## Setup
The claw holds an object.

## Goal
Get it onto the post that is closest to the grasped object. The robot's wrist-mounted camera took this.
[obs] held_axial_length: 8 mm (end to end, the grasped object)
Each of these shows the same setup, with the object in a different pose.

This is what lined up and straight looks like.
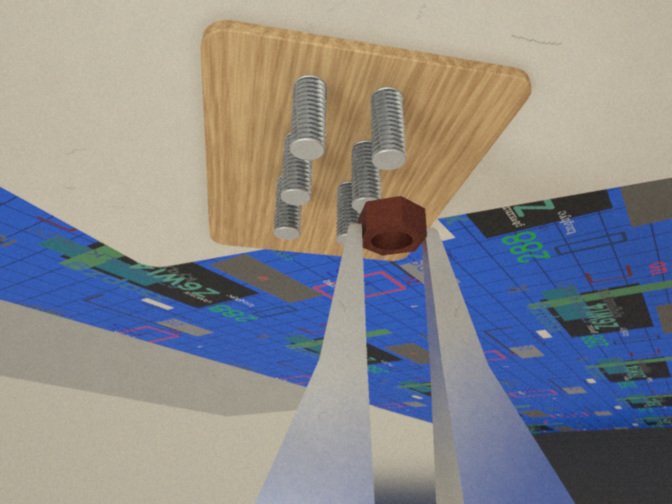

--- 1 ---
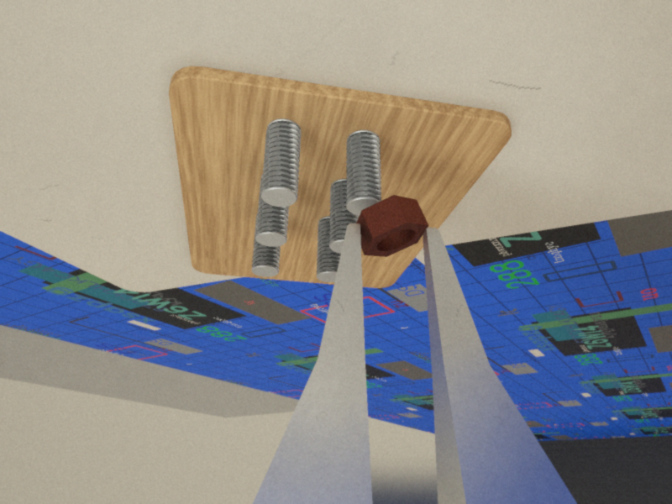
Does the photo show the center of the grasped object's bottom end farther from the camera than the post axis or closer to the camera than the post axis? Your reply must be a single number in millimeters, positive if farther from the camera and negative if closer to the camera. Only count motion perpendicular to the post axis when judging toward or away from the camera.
-1.6
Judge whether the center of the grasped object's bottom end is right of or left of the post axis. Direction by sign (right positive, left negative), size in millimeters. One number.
+5.5
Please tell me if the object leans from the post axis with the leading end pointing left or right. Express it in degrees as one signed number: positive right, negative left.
-20
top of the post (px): [364, 207]

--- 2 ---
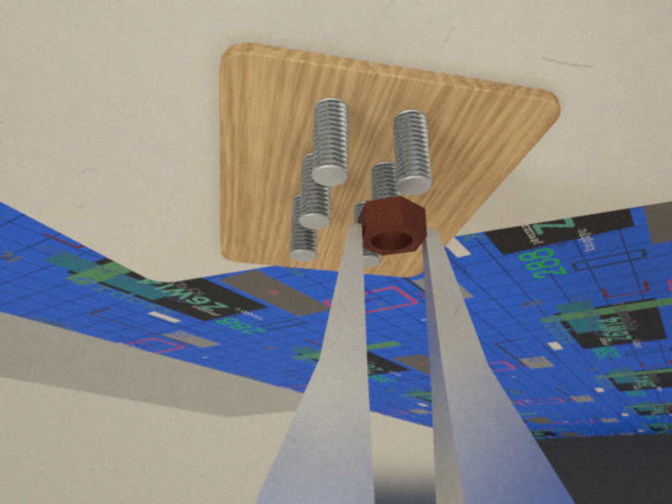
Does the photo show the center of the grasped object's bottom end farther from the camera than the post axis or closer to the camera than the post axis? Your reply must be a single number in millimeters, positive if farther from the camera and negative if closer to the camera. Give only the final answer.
+0.5
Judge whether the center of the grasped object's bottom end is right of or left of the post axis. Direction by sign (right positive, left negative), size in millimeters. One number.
-6.5
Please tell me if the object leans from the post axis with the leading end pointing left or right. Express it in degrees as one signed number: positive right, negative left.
0
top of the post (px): [413, 187]
